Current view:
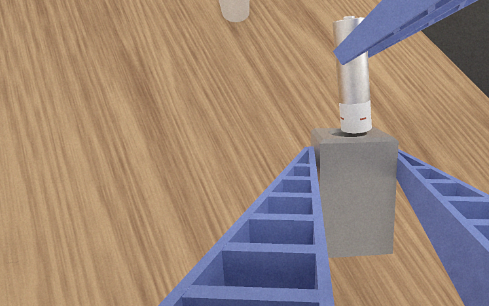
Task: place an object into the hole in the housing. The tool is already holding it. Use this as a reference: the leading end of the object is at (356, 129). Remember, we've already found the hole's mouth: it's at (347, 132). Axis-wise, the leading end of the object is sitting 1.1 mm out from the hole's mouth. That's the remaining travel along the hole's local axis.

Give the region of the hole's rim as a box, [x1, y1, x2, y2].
[331, 129, 364, 136]

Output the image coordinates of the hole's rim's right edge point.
(364, 133)

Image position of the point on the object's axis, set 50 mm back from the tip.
(348, 19)

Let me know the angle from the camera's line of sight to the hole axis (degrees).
78°

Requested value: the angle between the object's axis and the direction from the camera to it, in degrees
72°

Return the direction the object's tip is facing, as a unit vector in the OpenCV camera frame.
[0.12, 0.96, 0.26]

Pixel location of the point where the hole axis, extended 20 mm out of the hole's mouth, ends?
(348, 89)

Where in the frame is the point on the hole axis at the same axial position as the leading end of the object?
(347, 130)

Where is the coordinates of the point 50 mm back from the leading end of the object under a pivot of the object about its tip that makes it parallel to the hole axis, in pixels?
(359, 20)

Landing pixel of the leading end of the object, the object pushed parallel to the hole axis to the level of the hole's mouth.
(356, 131)

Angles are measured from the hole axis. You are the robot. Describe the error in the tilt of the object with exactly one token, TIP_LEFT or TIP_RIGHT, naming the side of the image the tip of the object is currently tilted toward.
TIP_RIGHT

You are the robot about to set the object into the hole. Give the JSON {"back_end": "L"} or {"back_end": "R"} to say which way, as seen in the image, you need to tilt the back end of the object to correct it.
{"back_end": "R"}

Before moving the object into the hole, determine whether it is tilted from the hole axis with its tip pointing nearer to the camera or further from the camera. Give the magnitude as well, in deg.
further, 7°

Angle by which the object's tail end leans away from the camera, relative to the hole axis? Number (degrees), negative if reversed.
-7

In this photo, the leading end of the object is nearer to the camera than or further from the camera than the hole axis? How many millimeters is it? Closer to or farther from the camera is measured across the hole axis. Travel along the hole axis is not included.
Can't tell exactly from this view: somewhere between 4.0 mm nearer and 6.0 mm further. I'd look again from closer, or from another side.

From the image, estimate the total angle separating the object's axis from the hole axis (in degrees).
9°
